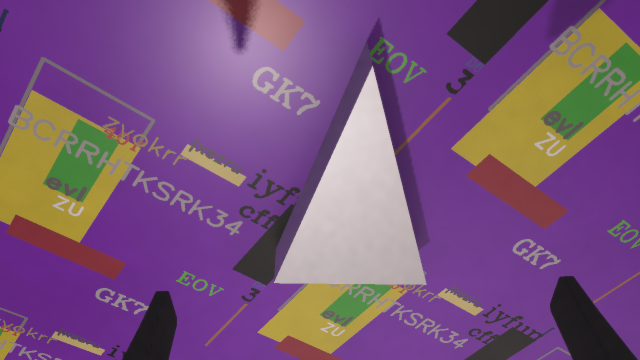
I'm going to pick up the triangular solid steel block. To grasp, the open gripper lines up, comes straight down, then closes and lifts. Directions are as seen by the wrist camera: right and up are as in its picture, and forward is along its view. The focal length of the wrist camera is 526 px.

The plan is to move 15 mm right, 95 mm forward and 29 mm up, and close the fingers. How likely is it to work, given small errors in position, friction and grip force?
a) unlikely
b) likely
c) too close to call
b
